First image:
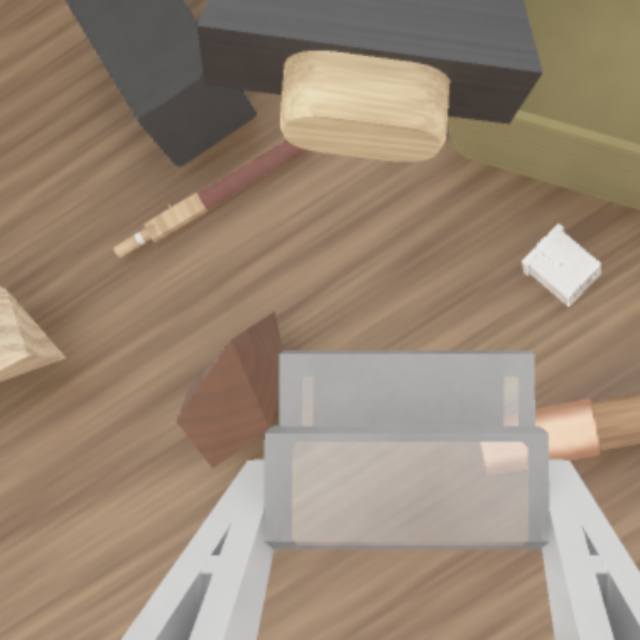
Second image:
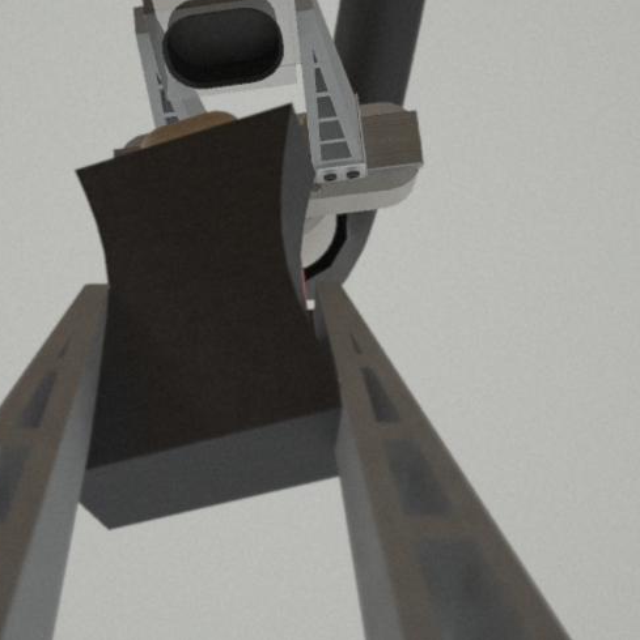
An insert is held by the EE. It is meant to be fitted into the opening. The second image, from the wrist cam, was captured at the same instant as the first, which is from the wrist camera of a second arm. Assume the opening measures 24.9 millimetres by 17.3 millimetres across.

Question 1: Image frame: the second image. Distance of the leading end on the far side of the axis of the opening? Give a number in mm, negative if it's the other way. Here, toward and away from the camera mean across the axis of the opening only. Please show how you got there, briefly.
The second image: leading end at (195, 144), opening at (223, 50)
The first image: leading end at (362, 140), opening at (408, 364)
Let g be the gap along the axis, d the offset away from the second image's camera, and s the offset to the right in the second image
s ≈ -5.7 mm
In the second image it looks 18.4 mm out along the axis: 0.54 g + 0.84 d + 0.02 s = 18.4
In the first image it looks 29.5 mm out along the axis: 0.99 g + 0.15 d + 0.03 s = 29.5
Solving: g = 29.5 mm, d = 3.1 mm
Answer: 3.1

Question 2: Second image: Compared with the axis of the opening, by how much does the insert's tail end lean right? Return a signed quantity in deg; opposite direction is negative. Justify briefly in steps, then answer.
Leading end at (195, 144)
50 mm back along its center line: (211, 340)
If it were straight, that would be at (190, 342)
The difference has a component of 20.9 px right
At about 6.19 px/mm, that's 20.9 / 6.19 = 3.4 mm
Its tail end leans asin(3.4 / 50) = 4° that way, so its leading end points left
Answer: 4

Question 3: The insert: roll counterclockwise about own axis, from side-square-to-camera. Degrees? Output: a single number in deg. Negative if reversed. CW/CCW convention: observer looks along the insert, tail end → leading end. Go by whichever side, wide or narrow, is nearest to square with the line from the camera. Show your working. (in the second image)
Across its leading end, its midline runs from (147, 159) to (244, 129)
Square to the camera, that would run from (143, 148) to (246, 141)
So it's rolled about 16° counterclockwise
Answer: 16

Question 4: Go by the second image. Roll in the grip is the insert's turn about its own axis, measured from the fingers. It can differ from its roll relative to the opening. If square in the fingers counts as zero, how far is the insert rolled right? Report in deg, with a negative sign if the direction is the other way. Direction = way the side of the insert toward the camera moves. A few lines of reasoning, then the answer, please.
Across its leading end, its midline runs from (147, 159) to (244, 129)
Square in the fingers, that would run from (143, 147) to (246, 142)
So it's rolled about 18° left
Answer: -18

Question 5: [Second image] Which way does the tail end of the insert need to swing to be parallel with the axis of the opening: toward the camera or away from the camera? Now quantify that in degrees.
0 degrees

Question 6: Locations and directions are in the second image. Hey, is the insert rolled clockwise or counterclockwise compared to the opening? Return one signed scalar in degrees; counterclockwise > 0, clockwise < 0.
9

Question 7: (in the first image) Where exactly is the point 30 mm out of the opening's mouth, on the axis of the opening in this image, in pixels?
(409, 142)

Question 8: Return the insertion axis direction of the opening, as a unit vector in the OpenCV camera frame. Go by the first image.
[0.00, 1.00, -0.06]

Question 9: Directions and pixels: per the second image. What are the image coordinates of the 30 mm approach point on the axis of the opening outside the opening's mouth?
(224, 135)

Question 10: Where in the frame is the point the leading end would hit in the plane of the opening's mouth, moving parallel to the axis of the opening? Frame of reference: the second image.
(197, 60)

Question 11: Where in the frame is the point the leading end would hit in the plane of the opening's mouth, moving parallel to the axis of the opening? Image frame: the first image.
(361, 362)

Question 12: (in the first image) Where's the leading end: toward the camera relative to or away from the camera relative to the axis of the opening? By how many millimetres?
toward, 1.5 mm
